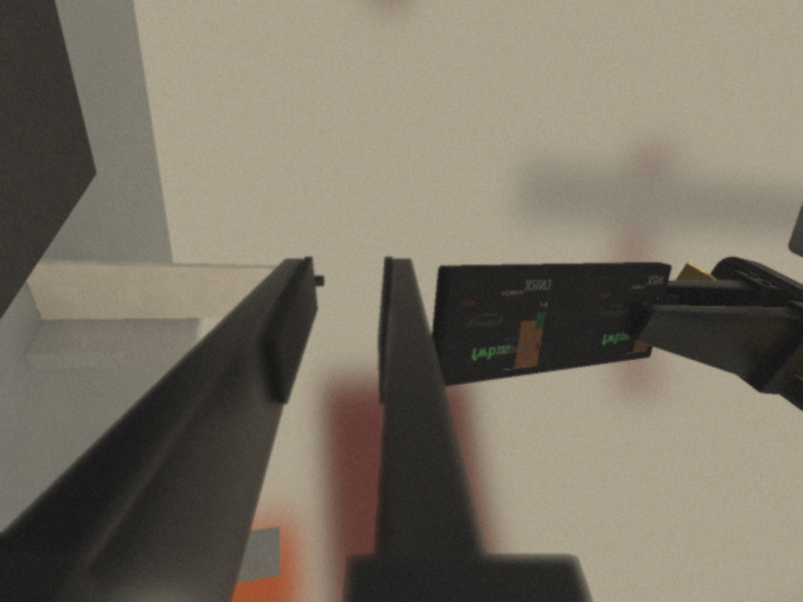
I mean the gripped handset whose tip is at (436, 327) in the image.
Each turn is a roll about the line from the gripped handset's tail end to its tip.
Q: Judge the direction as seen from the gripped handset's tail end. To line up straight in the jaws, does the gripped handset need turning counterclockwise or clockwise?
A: counterclockwise

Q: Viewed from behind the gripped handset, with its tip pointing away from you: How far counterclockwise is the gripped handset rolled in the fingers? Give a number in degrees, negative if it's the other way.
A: -15

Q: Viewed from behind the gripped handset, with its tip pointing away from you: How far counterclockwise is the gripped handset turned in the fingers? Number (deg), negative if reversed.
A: -15
